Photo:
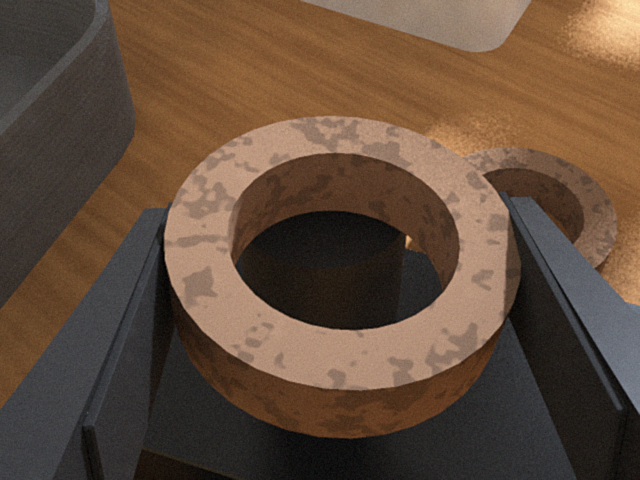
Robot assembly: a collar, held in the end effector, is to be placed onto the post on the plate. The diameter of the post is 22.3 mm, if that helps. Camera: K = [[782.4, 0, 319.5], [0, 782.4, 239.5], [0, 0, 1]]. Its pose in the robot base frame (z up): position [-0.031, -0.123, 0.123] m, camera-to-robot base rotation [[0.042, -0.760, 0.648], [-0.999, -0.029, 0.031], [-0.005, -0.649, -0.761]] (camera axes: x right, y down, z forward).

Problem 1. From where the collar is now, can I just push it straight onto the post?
No. Tilt the collar's upper end 4° left, pivoting on its bottom. Shift the collar 1.8 mm left and 15.7 mm farther from the camera. Then slide it straight on.

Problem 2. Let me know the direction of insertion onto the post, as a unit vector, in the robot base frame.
[0.00, 0.00, -1.00]

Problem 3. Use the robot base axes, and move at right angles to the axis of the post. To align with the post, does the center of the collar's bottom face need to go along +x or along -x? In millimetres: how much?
+x, 15.7 mm

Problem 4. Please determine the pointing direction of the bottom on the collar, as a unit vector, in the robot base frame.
[0.00, 0.06, -1.00]
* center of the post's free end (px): (322, 200)
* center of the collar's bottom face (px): (337, 289)
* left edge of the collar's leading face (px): (174, 281)
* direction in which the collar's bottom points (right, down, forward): [-0.06, 0.65, 0.76]
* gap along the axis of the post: 2.2 mm
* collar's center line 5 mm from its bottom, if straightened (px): (337, 260)
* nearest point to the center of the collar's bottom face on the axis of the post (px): (322, 188)
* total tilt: 4°
